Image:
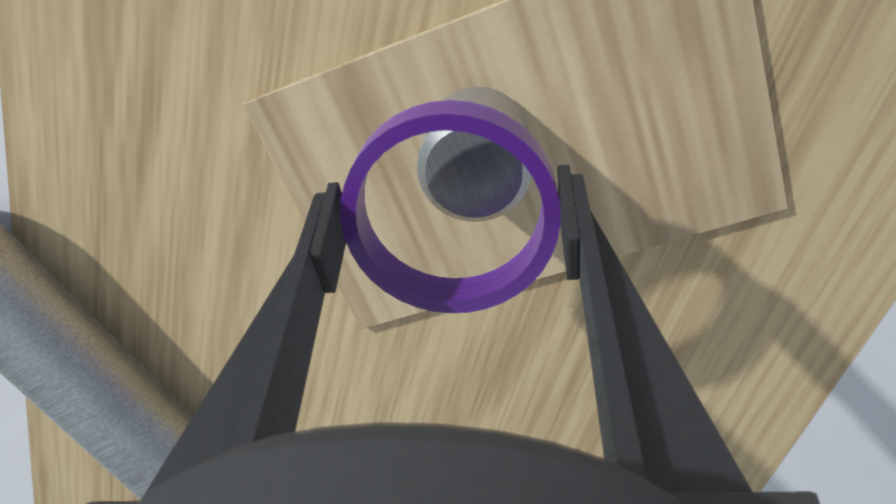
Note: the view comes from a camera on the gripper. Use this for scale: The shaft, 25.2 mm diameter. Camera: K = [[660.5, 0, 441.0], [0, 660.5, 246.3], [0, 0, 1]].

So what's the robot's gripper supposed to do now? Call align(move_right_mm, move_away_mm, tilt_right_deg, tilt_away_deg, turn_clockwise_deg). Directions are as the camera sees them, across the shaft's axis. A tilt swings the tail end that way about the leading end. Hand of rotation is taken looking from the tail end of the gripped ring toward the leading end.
align(3.7, -3.2, 0, 0, 0)
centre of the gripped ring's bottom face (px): (452, 201)
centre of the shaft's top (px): (473, 173)
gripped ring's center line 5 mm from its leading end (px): (450, 212)
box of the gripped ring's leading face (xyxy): [349, 99, 556, 289]
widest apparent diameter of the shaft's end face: 97 px
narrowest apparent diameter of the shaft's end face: 90 px
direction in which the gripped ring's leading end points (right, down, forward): [0.08, -0.47, 0.88]
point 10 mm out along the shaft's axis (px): (471, 192)
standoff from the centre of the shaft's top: 9 mm
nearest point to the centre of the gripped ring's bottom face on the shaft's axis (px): (472, 190)
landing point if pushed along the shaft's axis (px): (454, 185)
